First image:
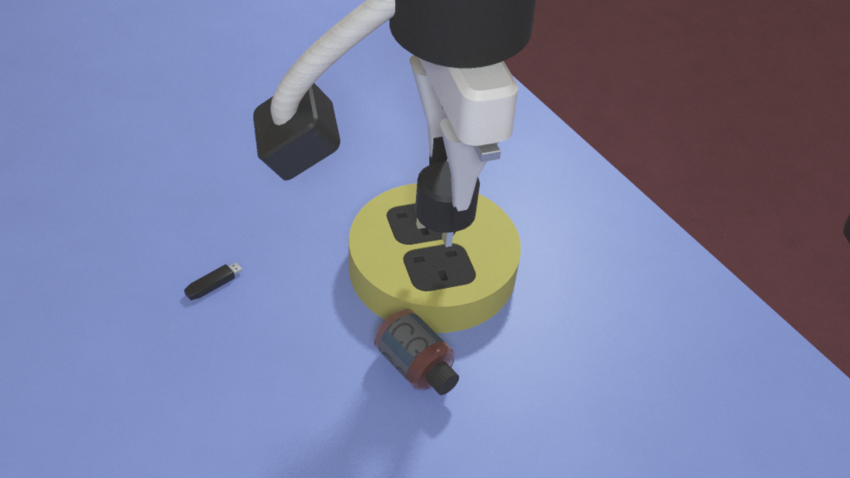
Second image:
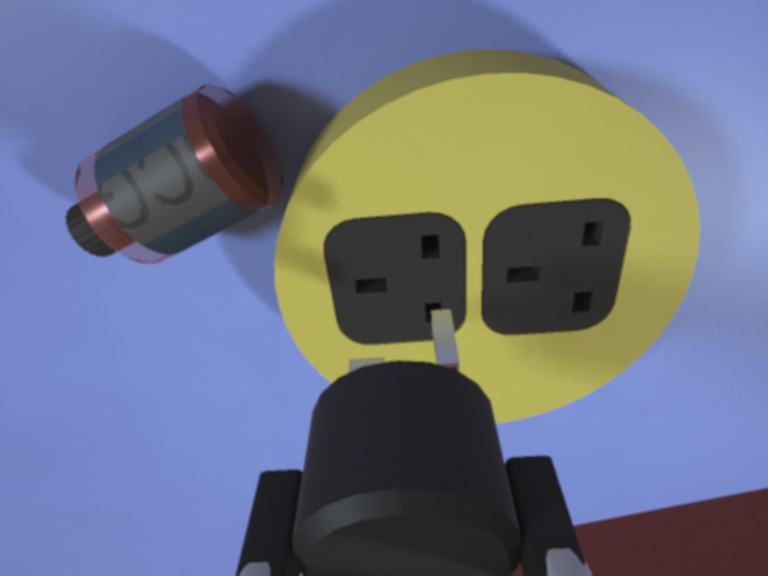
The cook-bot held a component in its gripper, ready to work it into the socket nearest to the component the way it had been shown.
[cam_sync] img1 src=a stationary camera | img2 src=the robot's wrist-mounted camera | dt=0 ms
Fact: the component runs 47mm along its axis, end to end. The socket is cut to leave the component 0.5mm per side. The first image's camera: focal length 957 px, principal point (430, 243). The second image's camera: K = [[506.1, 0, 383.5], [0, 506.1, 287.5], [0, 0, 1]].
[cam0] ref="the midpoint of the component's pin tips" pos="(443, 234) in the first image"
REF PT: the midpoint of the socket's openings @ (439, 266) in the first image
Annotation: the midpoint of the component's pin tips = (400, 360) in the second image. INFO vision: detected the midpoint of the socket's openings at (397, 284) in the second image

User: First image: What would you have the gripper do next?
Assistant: It's lined up and straight, so push it straight in.
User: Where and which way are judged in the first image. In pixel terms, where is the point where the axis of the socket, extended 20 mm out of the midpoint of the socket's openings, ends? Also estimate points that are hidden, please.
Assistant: (441, 245)
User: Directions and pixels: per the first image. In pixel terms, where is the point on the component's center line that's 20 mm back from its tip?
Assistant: (445, 211)
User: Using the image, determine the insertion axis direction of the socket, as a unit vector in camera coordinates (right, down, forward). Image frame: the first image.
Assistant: [-0.07, 0.69, 0.72]
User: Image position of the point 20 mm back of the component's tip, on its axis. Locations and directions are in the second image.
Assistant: (403, 431)
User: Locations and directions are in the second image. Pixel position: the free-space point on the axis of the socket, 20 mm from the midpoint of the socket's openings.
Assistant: (399, 331)
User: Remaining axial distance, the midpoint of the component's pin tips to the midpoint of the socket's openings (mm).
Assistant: 29.9 mm
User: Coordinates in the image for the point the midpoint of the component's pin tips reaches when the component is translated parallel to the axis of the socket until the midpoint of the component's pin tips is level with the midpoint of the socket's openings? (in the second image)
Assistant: (398, 285)
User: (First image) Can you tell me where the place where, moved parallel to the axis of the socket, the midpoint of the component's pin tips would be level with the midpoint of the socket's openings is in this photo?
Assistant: (439, 266)
